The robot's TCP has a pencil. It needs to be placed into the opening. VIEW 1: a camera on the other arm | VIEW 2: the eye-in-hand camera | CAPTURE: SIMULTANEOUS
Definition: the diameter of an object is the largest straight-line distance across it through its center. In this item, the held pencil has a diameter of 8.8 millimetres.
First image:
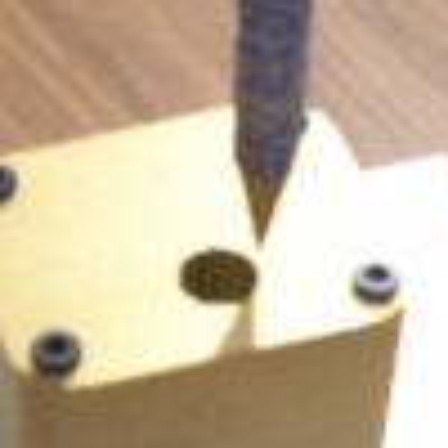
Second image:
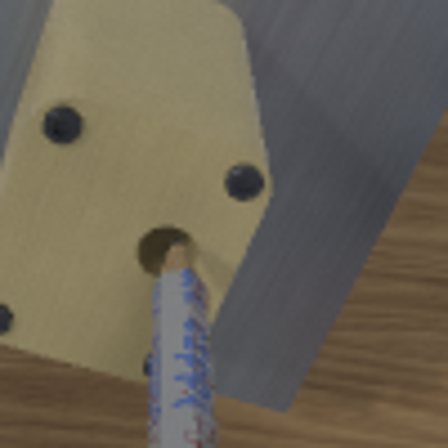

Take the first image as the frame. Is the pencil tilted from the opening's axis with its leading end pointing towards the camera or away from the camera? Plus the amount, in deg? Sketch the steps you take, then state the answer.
If it were straight, the pencil would be seen about 45° from end-on
It's seen about 45° from end-on
Its rear end leans 45 - 45 = 0°
Answer: 0°
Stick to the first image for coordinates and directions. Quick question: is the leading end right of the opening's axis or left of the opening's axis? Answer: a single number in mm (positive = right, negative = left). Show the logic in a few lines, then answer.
Leading end at [259, 249], opening at [218, 276]
Gap along the axis ≈ 3.1 mm
Pushed straight in, it lands at [258, 267]
Its miss has a component of 38.8 px right
Scale that way ≈ 8.04 px/mm
Offset = 38.8 / 8.04 = 4.8 mm
Answer: +4.8
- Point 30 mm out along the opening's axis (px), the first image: [227, 89]
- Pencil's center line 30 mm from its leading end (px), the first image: [272, 58]
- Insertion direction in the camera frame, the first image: [0.06, 0.65, 0.76]
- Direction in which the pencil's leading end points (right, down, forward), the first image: [0.06, 0.65, 0.76]
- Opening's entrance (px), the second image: [167, 252]
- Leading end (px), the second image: [177, 238]
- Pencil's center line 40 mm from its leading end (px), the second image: [182, 394]
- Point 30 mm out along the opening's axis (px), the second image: [169, 362]
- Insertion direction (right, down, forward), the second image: [0.02, -0.46, 0.89]
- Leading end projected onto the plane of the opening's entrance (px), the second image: [177, 228]
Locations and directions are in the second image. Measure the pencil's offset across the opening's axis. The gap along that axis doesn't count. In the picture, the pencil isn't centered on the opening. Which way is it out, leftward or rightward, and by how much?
Rightward, 1.8 mm
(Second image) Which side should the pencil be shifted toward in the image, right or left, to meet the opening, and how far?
Left, 1.8 mm
